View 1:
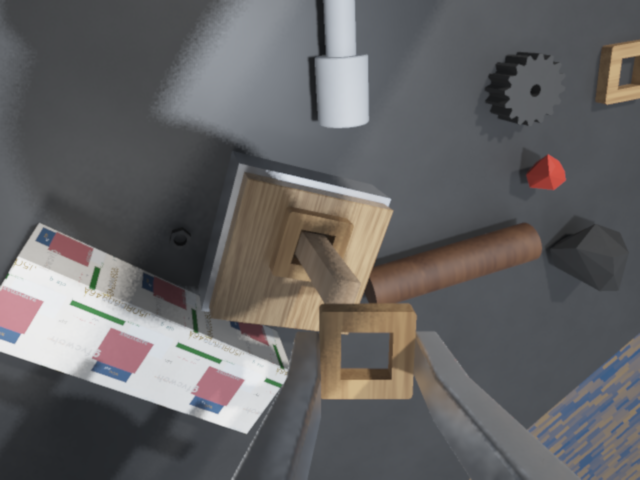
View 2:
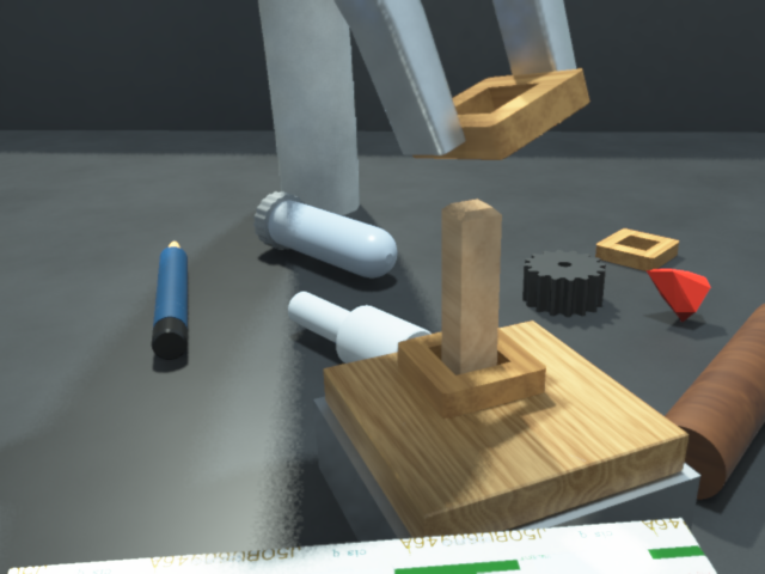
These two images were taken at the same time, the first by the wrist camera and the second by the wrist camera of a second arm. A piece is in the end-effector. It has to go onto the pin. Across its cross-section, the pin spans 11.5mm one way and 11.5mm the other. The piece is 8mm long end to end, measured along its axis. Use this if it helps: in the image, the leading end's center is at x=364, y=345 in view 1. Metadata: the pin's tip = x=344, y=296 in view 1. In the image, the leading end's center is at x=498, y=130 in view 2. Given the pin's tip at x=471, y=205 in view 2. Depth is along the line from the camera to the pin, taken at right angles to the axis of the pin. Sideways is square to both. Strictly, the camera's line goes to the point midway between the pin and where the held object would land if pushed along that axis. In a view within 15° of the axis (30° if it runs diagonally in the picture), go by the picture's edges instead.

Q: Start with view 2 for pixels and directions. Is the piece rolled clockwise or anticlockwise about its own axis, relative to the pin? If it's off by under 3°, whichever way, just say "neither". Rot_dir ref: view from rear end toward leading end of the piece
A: Anticlockwise
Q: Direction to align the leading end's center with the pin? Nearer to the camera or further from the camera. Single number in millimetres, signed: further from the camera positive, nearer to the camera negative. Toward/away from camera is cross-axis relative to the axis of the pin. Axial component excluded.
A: 5.5
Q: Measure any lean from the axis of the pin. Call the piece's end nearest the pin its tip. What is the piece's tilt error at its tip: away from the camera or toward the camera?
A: The tip is off by 5° away from the camera.
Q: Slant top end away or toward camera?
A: away
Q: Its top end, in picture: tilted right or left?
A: left
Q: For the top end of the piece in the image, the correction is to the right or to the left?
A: right
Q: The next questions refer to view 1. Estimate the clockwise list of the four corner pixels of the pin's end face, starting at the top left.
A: x=338, y=286, x=357, y=288, x=350, y=306, x=332, y=304
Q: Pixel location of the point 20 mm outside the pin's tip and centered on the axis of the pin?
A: x=363, y=324
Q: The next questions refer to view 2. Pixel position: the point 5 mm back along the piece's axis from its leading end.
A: x=493, y=111
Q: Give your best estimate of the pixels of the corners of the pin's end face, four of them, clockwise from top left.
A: x=450, y=203, x=477, y=199, x=492, y=207, x=465, y=211
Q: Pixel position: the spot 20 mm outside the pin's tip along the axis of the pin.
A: x=472, y=128
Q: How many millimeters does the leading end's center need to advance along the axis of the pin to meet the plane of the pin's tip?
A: 20.6 mm
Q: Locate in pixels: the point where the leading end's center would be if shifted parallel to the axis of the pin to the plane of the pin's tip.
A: x=496, y=212
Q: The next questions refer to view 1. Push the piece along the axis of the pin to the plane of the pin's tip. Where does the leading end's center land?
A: x=345, y=315
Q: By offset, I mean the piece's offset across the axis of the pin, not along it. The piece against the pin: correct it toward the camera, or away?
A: toward the camera
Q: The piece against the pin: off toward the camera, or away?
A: away
